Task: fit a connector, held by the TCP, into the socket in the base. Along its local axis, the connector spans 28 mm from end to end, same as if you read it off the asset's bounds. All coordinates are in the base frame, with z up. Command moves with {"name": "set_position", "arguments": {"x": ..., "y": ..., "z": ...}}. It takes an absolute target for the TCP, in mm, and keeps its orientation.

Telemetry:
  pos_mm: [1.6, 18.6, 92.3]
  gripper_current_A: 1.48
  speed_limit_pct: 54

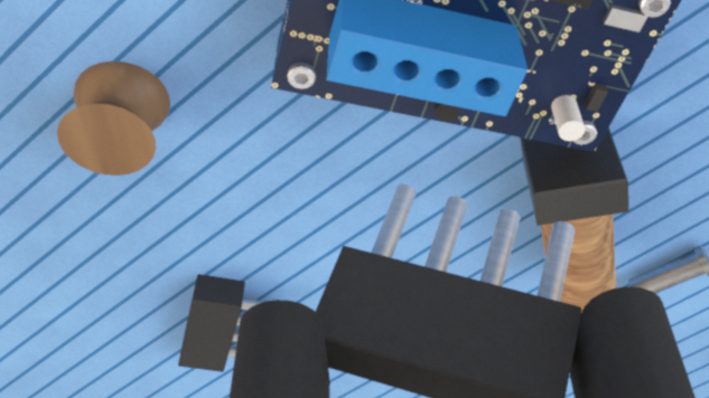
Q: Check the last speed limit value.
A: 54%

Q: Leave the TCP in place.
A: {"name": "set_position", "arguments": {"x": 1.6, "y": 18.6, "z": 92.3}}
